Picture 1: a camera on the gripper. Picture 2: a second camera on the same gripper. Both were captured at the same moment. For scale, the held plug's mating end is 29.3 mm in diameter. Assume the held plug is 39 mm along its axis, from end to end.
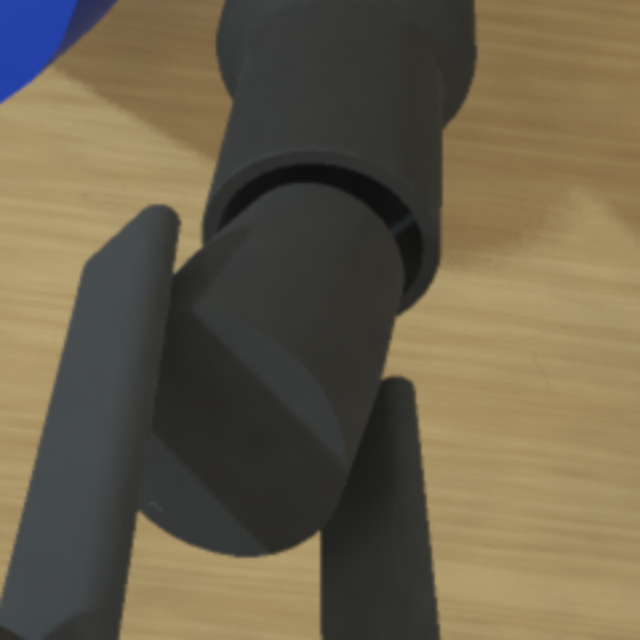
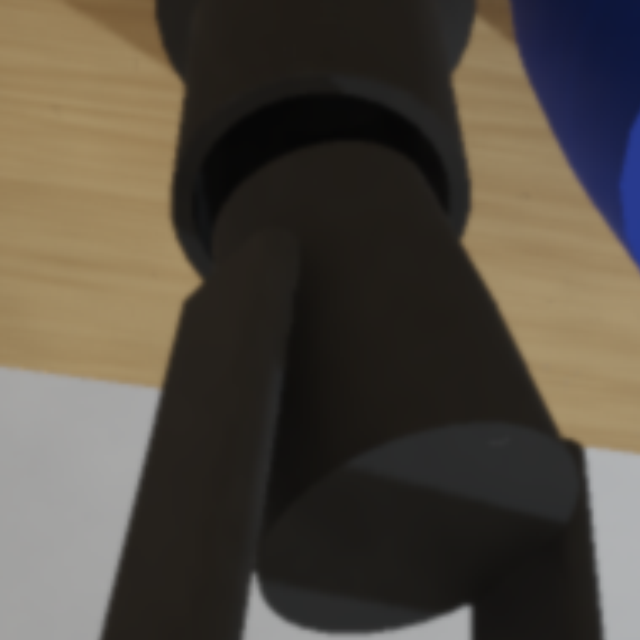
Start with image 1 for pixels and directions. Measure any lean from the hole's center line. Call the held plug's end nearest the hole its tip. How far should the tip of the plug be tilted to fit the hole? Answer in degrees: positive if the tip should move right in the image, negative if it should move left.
-13°
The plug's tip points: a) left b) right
b
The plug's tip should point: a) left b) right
a
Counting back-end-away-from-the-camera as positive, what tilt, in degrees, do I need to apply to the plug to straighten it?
11 degrees
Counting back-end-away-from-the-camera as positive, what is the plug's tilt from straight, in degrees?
-11 degrees
